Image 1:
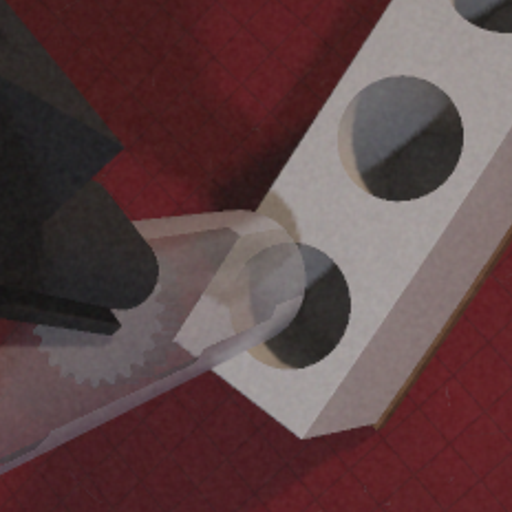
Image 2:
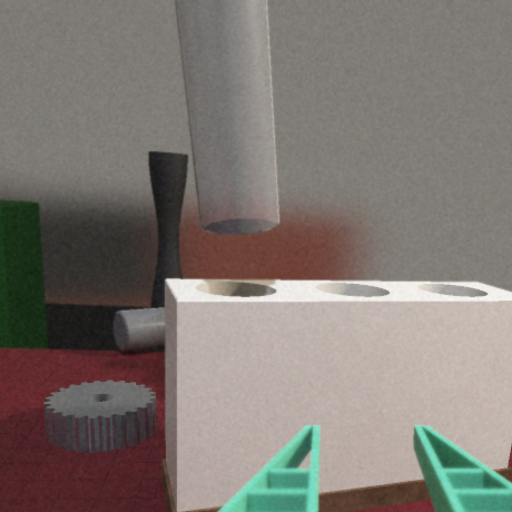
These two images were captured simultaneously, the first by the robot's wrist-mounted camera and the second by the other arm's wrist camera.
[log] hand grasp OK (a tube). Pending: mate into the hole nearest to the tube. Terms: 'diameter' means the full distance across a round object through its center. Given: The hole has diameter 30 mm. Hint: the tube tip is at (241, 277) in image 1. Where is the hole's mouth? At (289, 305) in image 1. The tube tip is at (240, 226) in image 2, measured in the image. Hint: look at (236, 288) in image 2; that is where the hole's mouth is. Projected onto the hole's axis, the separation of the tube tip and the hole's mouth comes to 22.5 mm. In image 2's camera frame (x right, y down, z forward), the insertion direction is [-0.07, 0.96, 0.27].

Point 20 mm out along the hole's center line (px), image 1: (260, 300)
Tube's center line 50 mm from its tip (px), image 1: (141, 307)
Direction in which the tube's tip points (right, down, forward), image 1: [0.41, -0.20, 0.89]
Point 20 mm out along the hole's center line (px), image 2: (238, 234)
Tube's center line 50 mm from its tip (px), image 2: (227, 76)
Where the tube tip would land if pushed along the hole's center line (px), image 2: (238, 286)
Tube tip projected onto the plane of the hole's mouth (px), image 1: (275, 285)
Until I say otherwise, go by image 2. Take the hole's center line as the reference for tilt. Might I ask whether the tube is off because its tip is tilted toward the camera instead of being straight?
No
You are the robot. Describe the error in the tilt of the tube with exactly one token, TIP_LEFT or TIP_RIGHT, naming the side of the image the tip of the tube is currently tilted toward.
TIP_RIGHT
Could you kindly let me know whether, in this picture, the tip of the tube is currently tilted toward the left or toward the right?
The tip is tilted toward the right.
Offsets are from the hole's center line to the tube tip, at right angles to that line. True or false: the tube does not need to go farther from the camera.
True
